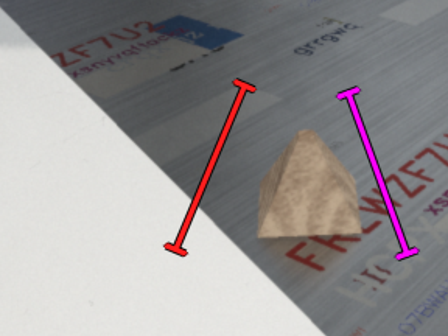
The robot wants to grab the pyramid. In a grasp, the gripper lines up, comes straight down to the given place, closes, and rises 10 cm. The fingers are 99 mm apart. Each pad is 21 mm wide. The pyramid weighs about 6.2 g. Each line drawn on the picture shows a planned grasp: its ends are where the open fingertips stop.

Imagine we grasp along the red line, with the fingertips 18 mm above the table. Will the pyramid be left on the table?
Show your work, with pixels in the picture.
Open fingertips: (175, 249) and (244, 85)
Way in: clear.
Between the pads: nothing. They close 11 mm to the side of it.
Answer: Yes
